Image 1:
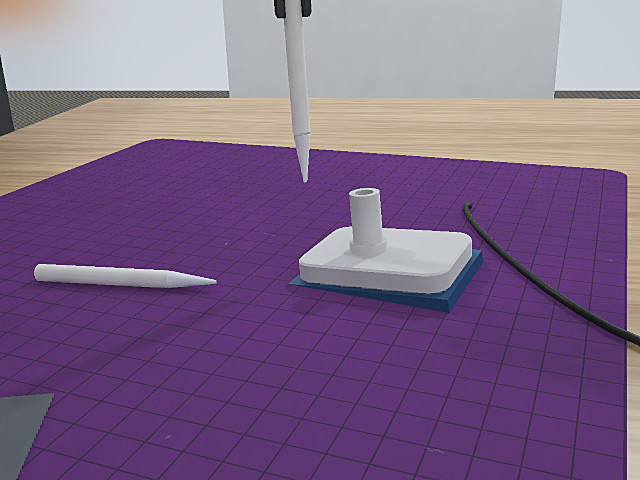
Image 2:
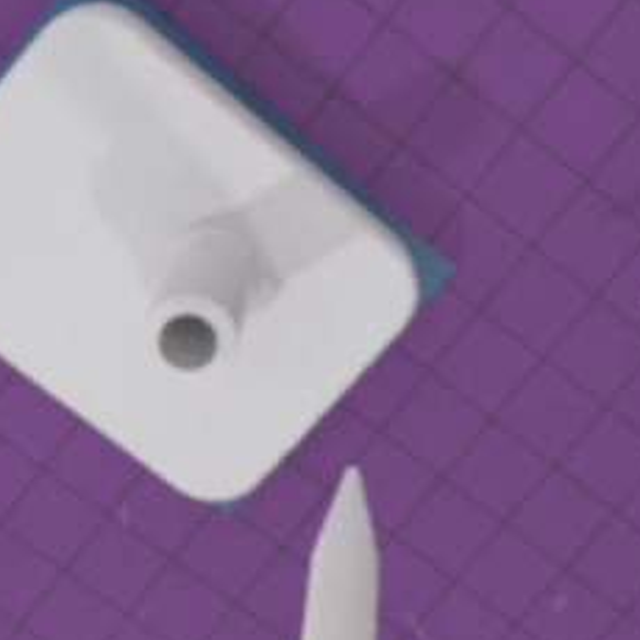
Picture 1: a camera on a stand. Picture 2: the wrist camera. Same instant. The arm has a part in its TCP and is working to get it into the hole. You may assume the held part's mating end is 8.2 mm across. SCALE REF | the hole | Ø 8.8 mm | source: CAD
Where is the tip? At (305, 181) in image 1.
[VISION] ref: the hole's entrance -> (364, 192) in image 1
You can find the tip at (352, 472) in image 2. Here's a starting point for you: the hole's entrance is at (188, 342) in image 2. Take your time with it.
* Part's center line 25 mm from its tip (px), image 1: (301, 130)
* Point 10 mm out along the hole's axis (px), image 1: (362, 171)
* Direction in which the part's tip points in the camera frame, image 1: [0.07, 0.96, 0.26]
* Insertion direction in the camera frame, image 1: [0.10, 0.94, 0.33]
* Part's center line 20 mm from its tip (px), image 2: (346, 545)
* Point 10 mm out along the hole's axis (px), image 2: (180, 367)
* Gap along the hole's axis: 4.8 mm
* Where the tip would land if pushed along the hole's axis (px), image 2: (352, 458)
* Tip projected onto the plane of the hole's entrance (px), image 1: (306, 191)
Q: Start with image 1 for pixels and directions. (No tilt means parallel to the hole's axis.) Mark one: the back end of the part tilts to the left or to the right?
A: right
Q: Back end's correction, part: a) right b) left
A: b
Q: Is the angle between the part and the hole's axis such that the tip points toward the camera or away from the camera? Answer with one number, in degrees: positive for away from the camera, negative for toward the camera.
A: -4
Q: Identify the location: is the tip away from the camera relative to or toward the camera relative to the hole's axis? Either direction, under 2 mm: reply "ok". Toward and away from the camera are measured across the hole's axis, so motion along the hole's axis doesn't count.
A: Away
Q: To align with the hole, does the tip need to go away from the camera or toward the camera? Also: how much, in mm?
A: 11.6 mm toward
